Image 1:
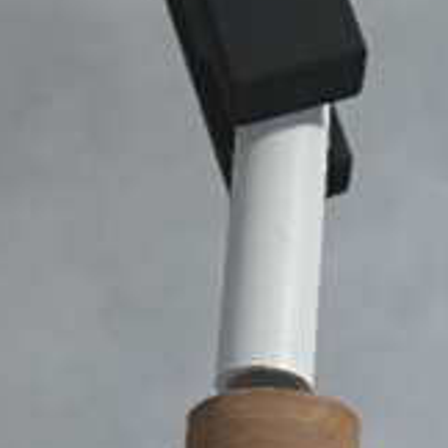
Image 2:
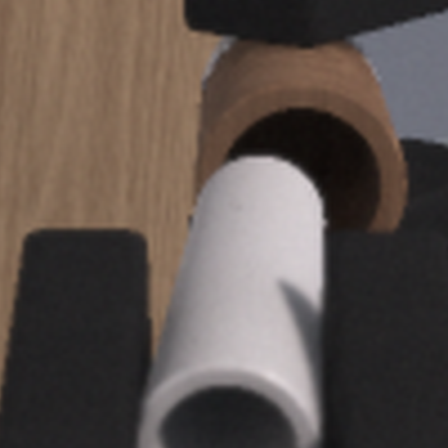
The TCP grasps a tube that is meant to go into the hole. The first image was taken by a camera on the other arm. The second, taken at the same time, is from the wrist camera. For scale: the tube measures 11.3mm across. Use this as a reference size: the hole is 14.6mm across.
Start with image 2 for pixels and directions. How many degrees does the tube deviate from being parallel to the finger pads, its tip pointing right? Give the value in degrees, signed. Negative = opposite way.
2.8
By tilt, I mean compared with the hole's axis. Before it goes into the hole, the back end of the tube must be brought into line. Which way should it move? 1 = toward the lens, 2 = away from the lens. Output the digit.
2
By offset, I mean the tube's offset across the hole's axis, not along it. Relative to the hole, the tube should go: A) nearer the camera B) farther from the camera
A
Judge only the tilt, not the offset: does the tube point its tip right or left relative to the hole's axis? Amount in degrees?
right, 2.7 degrees
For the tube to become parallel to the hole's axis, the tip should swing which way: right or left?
left
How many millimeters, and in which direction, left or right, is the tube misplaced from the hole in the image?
4 mm, left
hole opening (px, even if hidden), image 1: [273, 421]
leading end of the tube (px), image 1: [263, 388]
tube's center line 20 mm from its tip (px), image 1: [274, 235]
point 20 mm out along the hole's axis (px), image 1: [279, 256]
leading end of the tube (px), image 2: [259, 219]
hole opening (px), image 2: [300, 187]
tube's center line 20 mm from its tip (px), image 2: [249, 289]
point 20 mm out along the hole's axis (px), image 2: [309, 257]
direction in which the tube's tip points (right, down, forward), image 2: [0.02, -0.34, 0.94]
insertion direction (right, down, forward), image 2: [-0.03, -0.37, 0.93]
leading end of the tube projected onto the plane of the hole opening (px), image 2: [258, 201]
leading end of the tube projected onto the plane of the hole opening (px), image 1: [261, 432]
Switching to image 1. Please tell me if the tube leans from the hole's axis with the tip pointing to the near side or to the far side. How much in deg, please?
near side, 2.8 degrees
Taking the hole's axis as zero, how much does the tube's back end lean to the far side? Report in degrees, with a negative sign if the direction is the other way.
2.8
